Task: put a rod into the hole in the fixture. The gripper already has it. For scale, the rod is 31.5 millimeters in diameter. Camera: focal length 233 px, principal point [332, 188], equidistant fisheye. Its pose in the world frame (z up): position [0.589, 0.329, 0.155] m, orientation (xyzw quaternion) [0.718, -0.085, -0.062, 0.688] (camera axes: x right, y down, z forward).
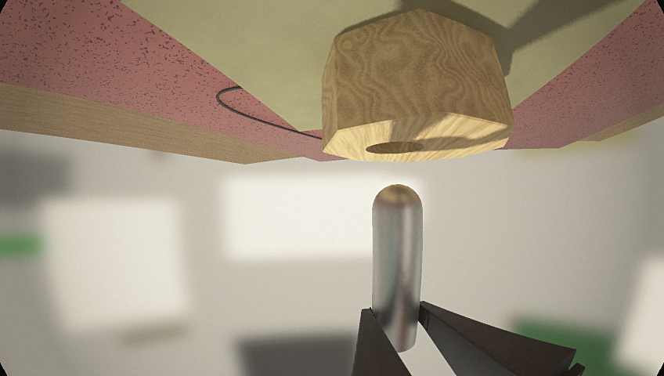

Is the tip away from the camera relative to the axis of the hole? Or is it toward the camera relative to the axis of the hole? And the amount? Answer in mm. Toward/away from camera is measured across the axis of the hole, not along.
Unclear from this view: probably between 11.0 mm toward and 3.0 mm away. A closer look or another angle would help.

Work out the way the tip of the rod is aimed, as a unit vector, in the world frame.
[0.00, 0.00, -1.00]

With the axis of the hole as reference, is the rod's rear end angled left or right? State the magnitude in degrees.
0.0 degrees

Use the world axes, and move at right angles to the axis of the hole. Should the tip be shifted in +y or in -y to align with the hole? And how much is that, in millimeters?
Hard to tell from this view: probably between 6.0 mm -y and 7.0 mm +y. A closer look or another angle would help.

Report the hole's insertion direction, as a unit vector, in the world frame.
[0.00, 0.00, -1.00]

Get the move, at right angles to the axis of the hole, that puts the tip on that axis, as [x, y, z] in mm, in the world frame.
[0.2, 0.8, 0.0]

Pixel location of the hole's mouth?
[394, 148]

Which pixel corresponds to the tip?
[396, 184]

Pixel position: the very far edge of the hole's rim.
[395, 153]

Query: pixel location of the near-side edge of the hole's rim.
[394, 141]

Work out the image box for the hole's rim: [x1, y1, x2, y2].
[365, 141, 424, 154]

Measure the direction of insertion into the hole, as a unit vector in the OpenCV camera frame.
[-0.03, -1.00, 0.05]

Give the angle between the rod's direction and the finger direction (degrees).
90.0 degrees

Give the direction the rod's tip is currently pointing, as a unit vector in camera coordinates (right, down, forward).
[-0.03, -1.00, 0.05]

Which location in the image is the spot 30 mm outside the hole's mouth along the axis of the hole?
[397, 197]

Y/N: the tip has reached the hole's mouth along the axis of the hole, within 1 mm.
no

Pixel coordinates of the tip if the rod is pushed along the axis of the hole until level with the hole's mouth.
[394, 148]
